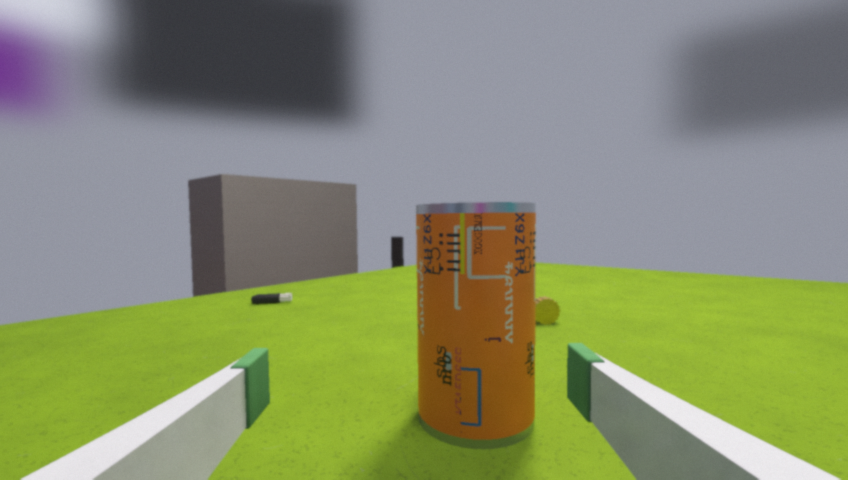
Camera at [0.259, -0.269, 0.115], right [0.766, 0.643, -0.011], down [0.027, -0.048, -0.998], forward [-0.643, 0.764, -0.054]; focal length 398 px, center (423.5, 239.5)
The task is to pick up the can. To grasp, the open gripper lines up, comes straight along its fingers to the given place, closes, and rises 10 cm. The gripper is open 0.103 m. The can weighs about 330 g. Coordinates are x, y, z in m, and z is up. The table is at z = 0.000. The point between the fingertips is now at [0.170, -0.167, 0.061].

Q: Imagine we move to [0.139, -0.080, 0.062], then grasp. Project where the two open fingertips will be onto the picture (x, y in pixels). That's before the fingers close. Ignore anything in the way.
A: [385, 313] and [568, 310]

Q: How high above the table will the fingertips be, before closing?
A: 0.062 m

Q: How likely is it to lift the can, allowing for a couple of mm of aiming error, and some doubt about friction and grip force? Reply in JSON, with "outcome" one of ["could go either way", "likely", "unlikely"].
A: {"outcome": "likely"}

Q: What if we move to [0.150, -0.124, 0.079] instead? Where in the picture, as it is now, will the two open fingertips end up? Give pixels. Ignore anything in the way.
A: [333, 296] and [558, 293]

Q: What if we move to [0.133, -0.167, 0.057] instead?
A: [223, 362] and [477, 358]
